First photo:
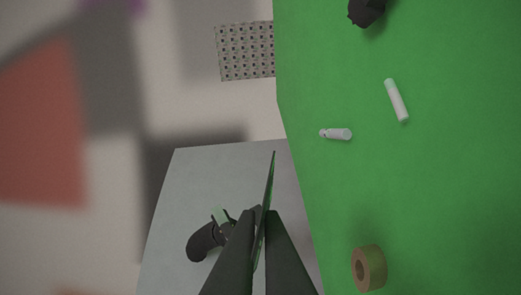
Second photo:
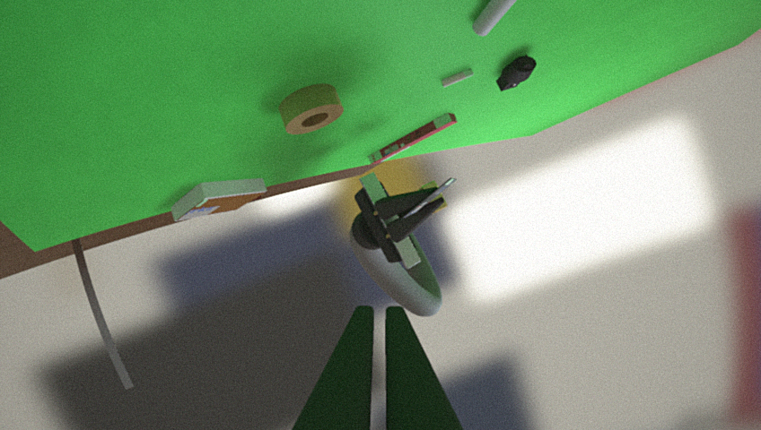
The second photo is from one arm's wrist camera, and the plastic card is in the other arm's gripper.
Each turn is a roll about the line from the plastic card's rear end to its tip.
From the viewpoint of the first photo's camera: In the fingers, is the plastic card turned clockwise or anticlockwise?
clockwise
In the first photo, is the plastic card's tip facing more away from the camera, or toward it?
away
